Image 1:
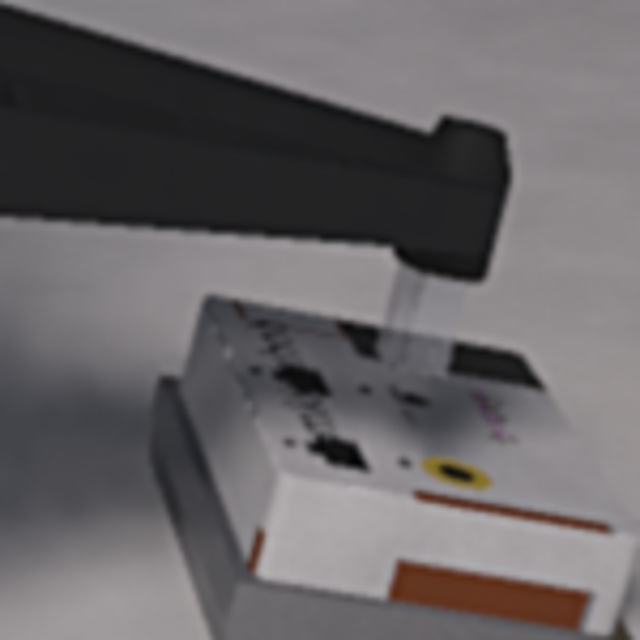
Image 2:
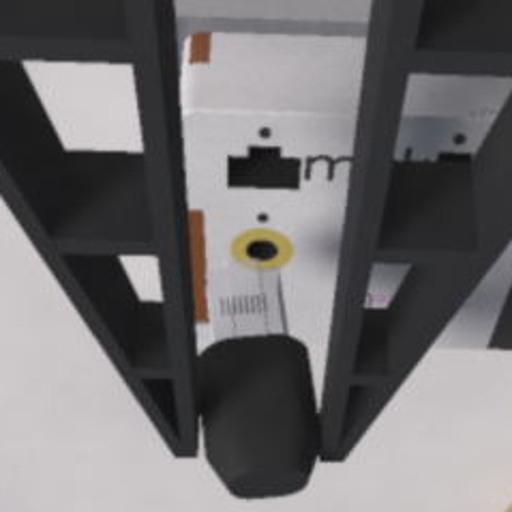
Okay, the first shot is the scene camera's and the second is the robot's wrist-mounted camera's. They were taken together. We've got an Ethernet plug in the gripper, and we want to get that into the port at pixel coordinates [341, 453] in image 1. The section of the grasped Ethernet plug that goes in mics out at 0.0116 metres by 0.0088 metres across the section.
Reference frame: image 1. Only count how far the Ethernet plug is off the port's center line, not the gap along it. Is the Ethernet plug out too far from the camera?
No
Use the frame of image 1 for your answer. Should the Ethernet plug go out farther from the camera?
Yes
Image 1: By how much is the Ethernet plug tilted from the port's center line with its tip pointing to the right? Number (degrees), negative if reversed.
2.3
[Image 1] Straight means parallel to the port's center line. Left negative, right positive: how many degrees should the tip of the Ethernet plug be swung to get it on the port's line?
-2.3°
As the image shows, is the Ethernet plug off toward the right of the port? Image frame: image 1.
Yes
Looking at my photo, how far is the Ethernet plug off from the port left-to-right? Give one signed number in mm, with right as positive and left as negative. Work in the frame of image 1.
+6.7 mm
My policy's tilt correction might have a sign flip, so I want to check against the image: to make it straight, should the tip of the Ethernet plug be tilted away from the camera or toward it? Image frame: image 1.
The tip should be tilted away from the camera.
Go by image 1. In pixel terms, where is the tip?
(413, 365)
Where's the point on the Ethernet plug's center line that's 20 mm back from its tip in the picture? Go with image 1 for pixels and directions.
(446, 236)
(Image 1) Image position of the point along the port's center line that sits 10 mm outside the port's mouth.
(359, 393)
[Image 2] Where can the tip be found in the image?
(242, 280)
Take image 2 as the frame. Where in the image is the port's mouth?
(263, 173)
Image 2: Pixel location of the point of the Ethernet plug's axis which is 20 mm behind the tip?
(255, 385)
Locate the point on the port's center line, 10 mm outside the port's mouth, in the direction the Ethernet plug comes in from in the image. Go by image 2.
(262, 220)
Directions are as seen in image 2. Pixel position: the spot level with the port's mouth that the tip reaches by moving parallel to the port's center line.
(245, 199)
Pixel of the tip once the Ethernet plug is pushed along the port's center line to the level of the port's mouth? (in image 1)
(383, 467)
